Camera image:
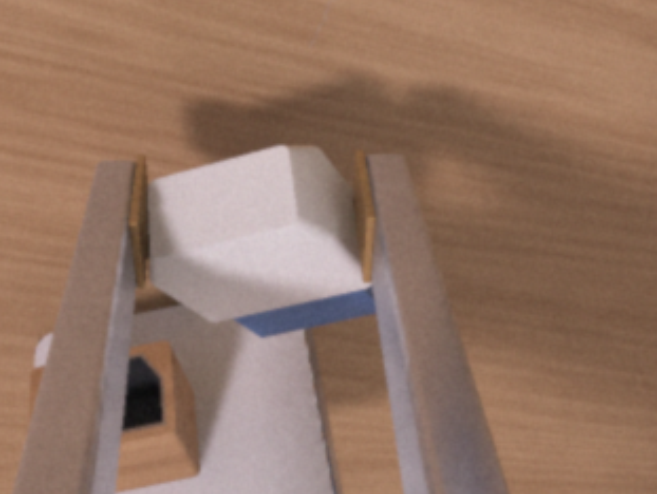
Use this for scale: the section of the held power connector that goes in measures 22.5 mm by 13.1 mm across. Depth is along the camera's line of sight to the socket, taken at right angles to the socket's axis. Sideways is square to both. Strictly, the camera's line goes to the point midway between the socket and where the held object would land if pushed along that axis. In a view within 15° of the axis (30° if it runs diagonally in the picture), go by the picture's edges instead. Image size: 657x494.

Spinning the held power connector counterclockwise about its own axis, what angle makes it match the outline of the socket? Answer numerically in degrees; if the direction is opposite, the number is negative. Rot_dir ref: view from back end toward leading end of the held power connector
5
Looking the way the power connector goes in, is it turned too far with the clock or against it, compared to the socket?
With it
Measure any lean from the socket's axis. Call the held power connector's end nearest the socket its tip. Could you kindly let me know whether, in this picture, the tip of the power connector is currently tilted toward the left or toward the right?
The tip is tilted toward the right.
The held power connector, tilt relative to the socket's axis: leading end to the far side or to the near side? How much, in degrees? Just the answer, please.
8° to the far side
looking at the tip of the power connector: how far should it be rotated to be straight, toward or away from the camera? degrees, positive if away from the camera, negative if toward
-8°
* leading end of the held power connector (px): (317, 288)
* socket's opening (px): (100, 398)
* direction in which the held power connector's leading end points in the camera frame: [0.38, 0.49, 0.79]
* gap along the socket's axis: 15 mm
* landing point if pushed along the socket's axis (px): (328, 331)
